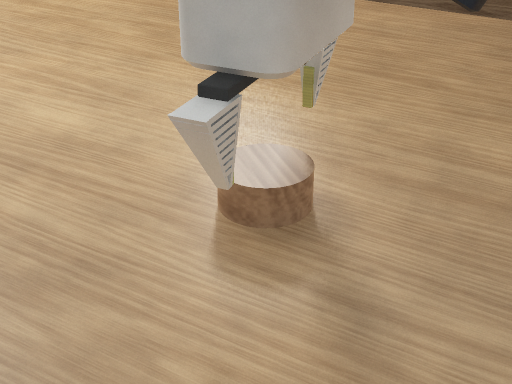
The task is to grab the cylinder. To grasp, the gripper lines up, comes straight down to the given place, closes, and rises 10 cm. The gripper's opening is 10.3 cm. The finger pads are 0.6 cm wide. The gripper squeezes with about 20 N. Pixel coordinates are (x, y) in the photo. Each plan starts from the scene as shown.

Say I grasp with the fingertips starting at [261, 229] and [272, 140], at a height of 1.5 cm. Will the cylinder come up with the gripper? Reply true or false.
true

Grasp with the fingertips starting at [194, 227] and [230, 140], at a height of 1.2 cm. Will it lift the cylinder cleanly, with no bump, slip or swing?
No.

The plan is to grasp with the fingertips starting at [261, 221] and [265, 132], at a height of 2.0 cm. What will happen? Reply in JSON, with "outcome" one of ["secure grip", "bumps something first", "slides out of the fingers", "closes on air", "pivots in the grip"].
{"outcome": "secure grip"}

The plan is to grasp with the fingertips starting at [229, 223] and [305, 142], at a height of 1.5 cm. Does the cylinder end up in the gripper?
Yes.

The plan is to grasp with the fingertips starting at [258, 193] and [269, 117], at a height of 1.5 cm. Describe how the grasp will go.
A finger hits the cylinder on the way in.

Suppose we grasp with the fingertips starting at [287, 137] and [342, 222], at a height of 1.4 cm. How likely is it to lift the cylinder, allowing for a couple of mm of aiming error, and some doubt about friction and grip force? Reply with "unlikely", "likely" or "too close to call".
unlikely
